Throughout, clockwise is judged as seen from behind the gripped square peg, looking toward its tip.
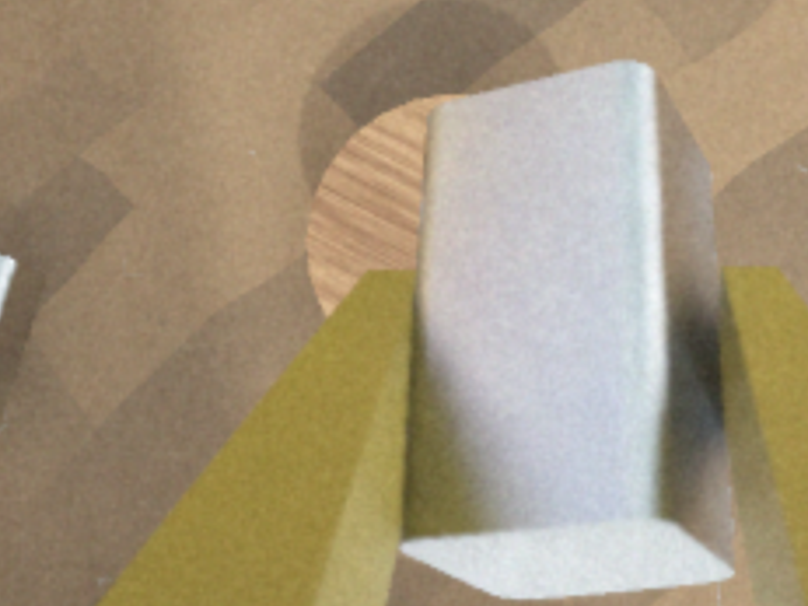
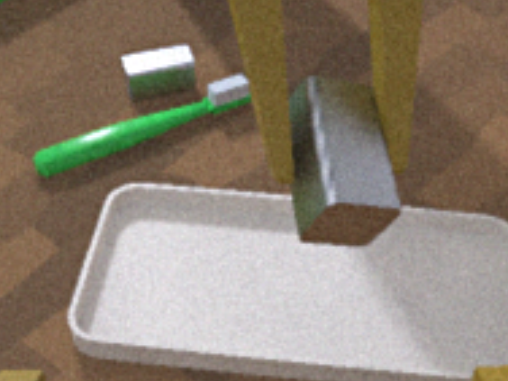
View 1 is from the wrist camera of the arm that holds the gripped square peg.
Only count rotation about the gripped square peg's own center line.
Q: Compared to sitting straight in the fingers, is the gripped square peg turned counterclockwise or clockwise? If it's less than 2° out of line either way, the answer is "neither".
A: Counterclockwise
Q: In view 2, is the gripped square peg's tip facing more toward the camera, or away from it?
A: Toward
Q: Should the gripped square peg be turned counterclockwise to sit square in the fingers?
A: No
